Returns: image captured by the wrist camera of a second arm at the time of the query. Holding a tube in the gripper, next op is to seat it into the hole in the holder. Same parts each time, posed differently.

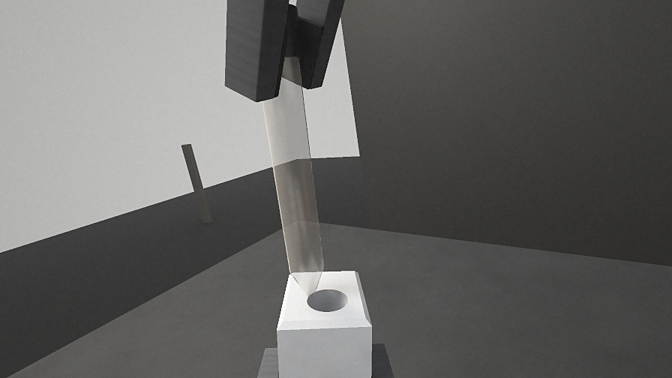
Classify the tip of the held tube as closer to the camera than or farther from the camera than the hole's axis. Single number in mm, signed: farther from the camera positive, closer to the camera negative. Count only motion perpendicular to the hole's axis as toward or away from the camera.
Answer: +3
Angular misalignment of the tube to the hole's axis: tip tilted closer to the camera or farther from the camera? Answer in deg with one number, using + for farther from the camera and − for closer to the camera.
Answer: +6.9
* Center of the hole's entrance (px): (327, 299)
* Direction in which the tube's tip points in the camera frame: [0.09, 0.95, 0.31]

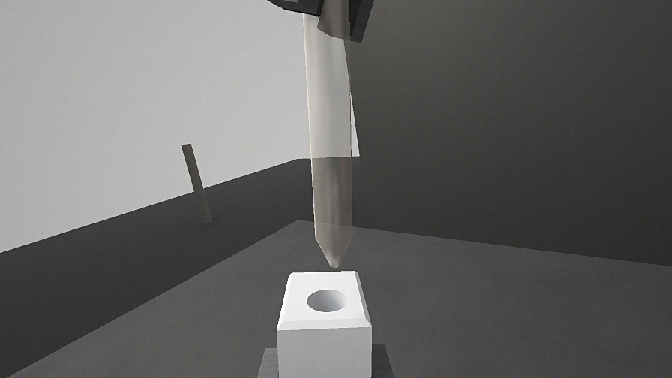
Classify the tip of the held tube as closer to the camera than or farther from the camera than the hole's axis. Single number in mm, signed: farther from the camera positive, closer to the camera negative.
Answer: -3
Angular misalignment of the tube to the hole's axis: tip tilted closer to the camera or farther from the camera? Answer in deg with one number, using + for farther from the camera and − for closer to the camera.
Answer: +6.6
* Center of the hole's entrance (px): (327, 299)
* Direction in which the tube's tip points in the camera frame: [0.03, 0.95, 0.30]

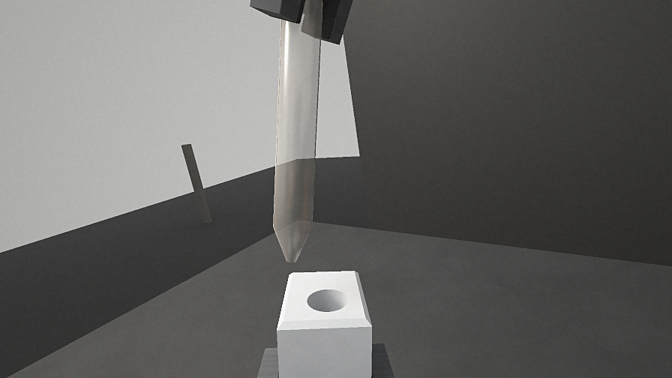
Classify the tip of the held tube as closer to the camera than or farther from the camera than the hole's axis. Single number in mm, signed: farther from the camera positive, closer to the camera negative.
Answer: -6
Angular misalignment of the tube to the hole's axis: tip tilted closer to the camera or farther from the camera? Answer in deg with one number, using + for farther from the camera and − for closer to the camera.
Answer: -6.3
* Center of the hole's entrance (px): (327, 299)
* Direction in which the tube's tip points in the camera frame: [-0.05, 1.00, 0.07]

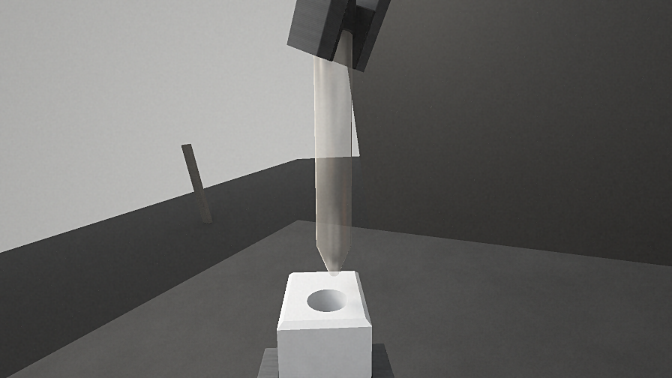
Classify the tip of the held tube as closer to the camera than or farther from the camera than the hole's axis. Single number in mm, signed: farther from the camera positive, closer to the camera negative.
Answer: +1
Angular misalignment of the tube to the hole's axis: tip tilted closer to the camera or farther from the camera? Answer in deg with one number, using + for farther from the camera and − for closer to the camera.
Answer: -1.9
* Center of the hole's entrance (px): (327, 299)
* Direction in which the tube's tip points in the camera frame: [0.00, 0.99, 0.15]

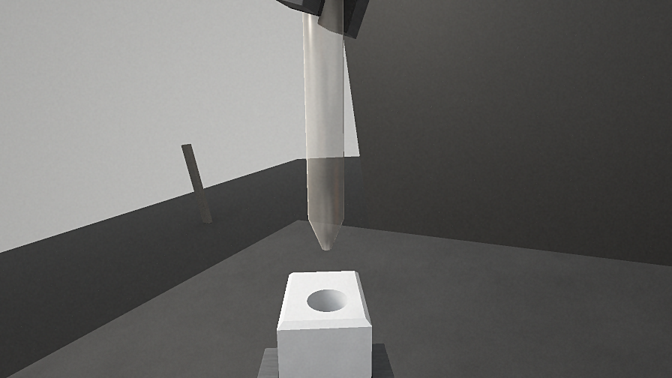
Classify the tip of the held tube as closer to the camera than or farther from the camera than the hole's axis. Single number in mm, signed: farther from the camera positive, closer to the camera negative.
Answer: 0
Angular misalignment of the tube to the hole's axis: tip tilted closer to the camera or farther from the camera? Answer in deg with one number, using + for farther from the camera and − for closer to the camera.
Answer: 0.0
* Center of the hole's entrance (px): (327, 299)
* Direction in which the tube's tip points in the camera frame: [0.01, 0.98, 0.19]

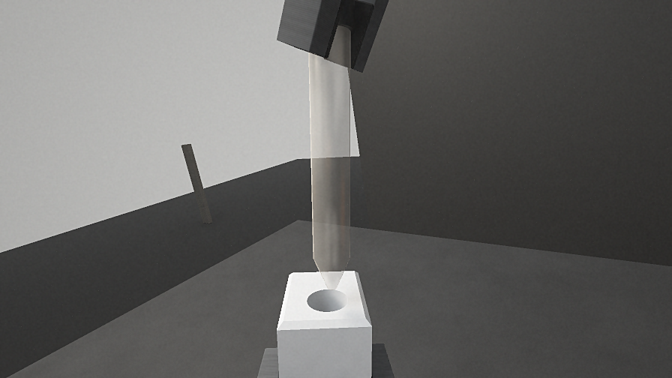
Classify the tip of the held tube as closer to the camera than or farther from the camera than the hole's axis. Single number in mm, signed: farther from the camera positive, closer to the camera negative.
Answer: -4
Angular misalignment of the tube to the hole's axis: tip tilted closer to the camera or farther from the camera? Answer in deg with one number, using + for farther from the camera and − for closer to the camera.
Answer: -0.5
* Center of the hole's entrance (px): (327, 299)
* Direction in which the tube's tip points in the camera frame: [0.01, 0.98, 0.18]

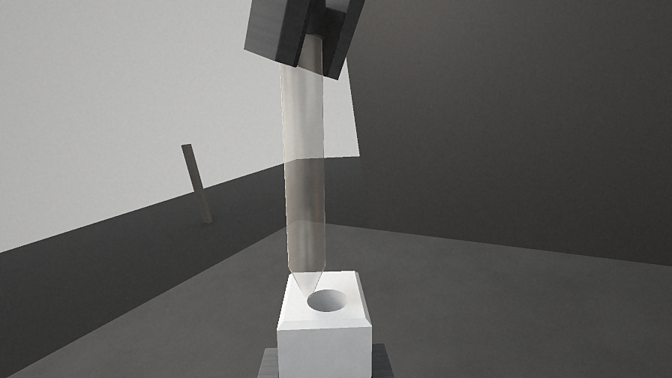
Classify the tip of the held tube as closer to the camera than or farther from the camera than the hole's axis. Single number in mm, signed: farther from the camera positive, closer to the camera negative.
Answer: -4
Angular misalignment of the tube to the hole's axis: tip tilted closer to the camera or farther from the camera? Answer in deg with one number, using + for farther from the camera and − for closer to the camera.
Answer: 0.0
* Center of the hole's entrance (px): (327, 299)
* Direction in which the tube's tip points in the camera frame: [0.01, 0.98, 0.19]

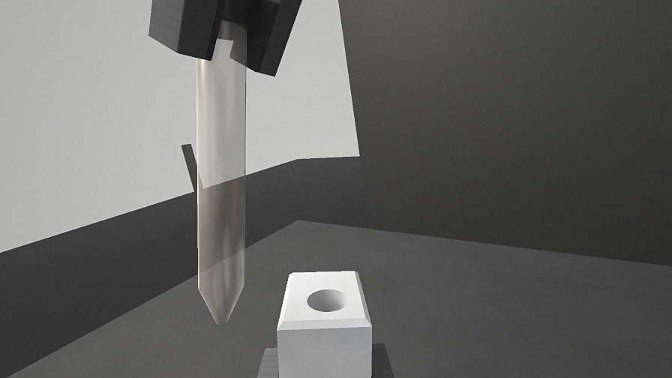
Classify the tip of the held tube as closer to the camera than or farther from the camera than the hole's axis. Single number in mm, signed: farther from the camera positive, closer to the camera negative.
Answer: -11
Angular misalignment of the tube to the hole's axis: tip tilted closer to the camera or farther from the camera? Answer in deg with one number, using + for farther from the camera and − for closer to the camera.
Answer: -3.9
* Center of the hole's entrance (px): (327, 299)
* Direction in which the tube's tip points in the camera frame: [-0.04, 0.99, 0.11]
